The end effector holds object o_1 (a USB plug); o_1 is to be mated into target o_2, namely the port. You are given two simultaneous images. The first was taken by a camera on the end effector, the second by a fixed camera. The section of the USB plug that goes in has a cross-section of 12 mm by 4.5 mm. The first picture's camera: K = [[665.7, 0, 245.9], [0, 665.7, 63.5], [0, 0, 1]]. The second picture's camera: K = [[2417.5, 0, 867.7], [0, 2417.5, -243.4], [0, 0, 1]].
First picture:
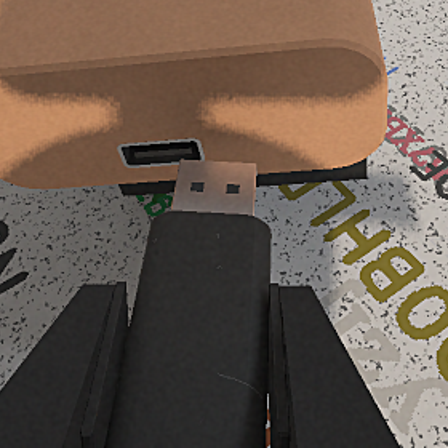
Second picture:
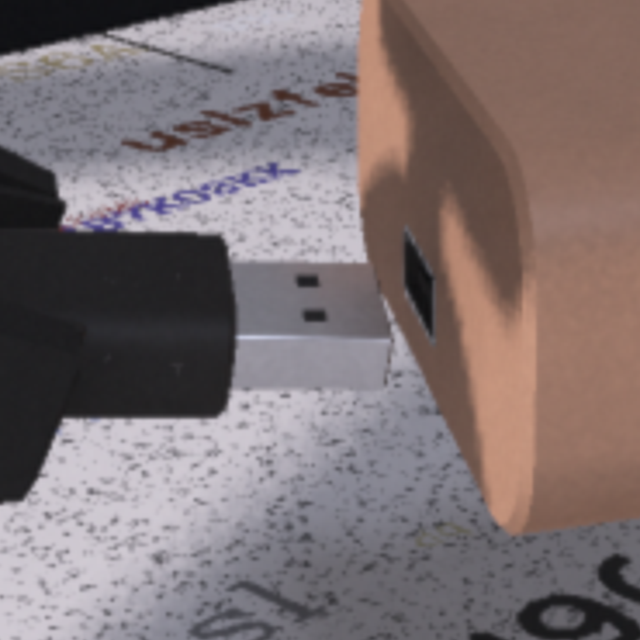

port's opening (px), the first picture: [161, 153]
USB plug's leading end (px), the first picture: [218, 170]
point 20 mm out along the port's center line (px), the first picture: [147, 263]
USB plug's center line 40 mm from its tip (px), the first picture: [187, 438]
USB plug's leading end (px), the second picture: [380, 324]
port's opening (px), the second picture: [419, 284]
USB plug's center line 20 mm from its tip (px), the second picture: [117, 321]
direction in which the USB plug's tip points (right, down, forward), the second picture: [0.93, 0.10, 0.36]
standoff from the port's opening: 5.0 mm
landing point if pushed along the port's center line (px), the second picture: [443, 318]
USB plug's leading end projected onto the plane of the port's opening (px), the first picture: [219, 145]
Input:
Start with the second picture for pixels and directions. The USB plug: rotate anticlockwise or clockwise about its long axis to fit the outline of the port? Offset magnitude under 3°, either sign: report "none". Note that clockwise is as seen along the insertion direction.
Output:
anticlockwise
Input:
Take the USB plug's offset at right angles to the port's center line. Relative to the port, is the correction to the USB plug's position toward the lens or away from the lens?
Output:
Away from the lens
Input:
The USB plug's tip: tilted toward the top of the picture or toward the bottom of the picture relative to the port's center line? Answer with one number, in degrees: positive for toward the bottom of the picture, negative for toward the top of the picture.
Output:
7
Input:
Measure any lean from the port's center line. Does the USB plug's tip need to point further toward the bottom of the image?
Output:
No
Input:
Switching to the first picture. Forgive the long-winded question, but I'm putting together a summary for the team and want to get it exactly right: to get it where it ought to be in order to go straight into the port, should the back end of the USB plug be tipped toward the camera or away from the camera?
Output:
Away
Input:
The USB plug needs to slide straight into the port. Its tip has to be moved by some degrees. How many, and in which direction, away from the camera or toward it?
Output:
6 degrees, toward the camera.
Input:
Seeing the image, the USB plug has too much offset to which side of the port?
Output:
The right
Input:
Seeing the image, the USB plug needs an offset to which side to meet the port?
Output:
The left
